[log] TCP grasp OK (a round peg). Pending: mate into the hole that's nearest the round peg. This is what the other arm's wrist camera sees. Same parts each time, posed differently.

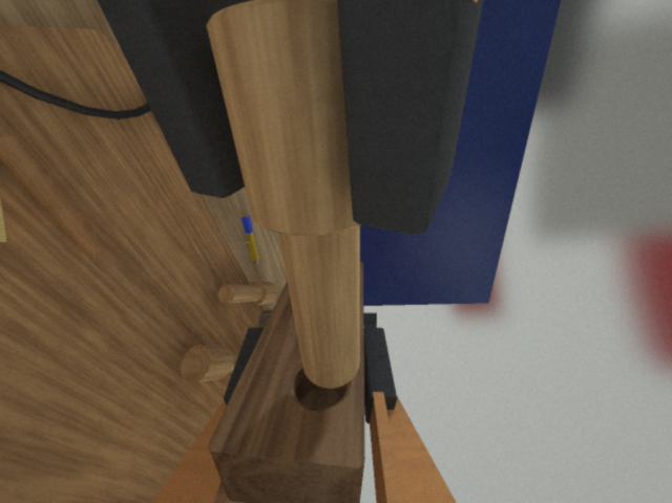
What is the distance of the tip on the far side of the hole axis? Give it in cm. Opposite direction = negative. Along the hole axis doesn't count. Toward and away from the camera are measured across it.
0.0
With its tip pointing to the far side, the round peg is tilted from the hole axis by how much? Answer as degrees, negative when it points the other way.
5

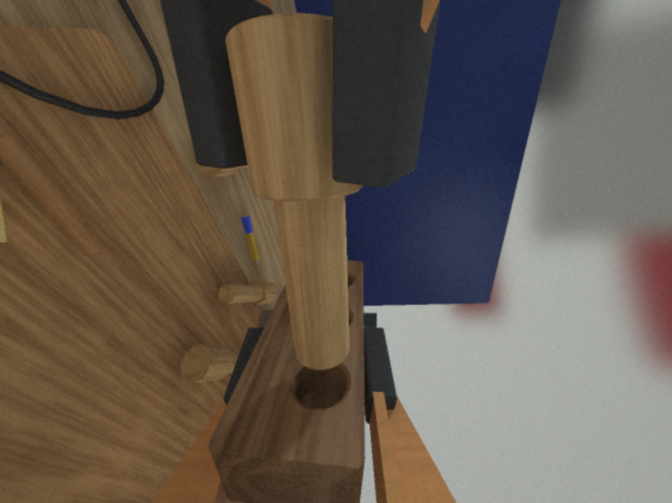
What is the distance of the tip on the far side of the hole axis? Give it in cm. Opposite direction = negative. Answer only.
0.4
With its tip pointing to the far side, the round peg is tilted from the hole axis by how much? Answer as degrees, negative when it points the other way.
-2

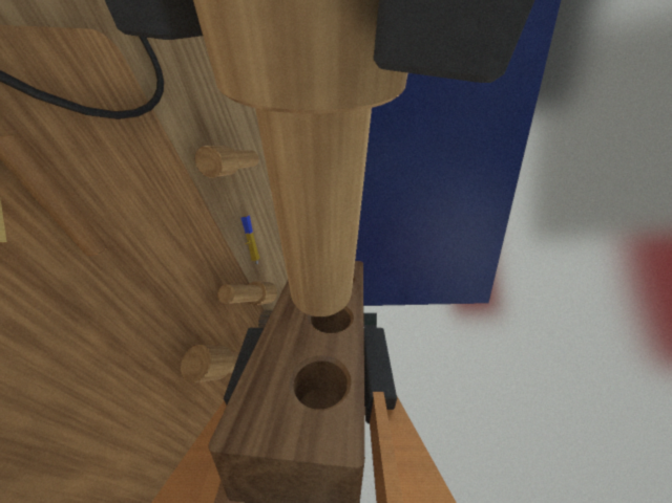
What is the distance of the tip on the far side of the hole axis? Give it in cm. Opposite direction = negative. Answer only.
0.5
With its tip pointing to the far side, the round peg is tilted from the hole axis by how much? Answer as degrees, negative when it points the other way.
20

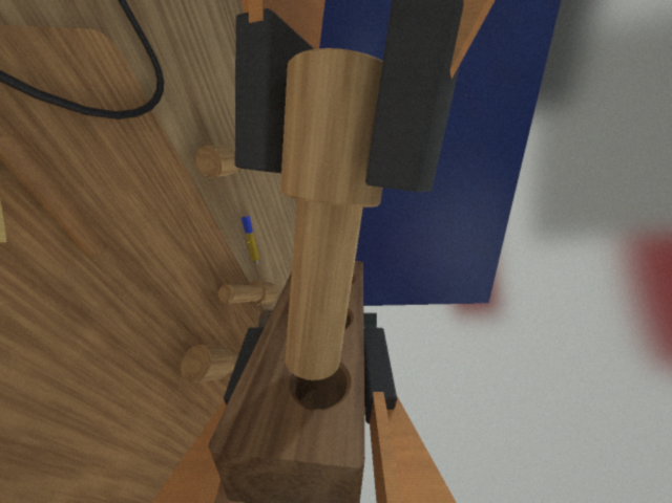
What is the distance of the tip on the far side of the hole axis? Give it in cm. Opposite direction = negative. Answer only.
0.2
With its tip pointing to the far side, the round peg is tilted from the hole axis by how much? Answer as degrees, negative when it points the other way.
-9
